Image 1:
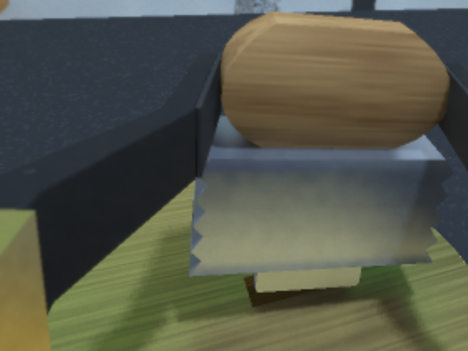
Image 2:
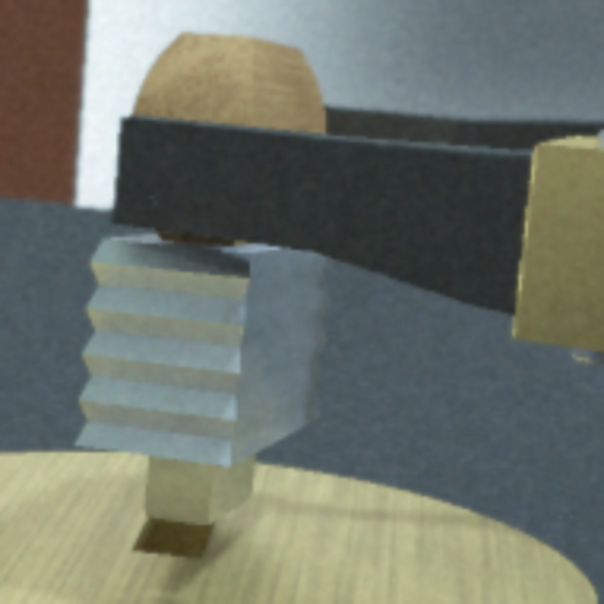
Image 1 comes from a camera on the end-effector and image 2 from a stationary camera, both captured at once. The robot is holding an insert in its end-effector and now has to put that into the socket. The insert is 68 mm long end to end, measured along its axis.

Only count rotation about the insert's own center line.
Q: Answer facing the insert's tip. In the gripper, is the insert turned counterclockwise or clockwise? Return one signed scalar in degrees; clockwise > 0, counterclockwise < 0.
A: 9

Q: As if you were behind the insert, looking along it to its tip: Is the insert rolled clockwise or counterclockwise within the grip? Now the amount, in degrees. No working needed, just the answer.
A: counterclockwise, 9 degrees

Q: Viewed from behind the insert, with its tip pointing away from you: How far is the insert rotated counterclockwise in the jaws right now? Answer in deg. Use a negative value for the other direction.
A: 9

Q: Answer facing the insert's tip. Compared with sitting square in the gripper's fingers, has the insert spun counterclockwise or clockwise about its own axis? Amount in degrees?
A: clockwise, 9 degrees

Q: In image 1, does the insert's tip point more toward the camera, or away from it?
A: away
